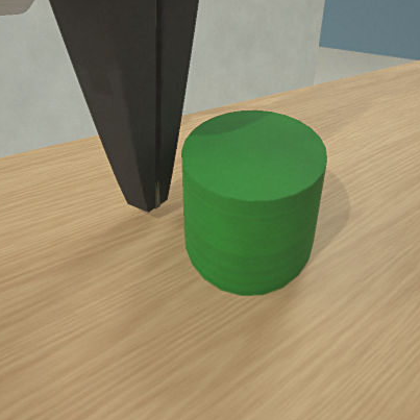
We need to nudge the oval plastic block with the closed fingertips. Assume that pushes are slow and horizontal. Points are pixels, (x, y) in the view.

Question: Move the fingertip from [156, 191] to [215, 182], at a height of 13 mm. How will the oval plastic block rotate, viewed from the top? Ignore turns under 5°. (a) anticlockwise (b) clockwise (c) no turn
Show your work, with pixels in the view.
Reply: In the view, it goes mostly right.
The center of mass is at [251, 185]. Projected to the push's height, it's at [250, 200].
The push's line passes above the center of mass.
Pushing right, above the center of mass, turns it clockwise.
Answer: b
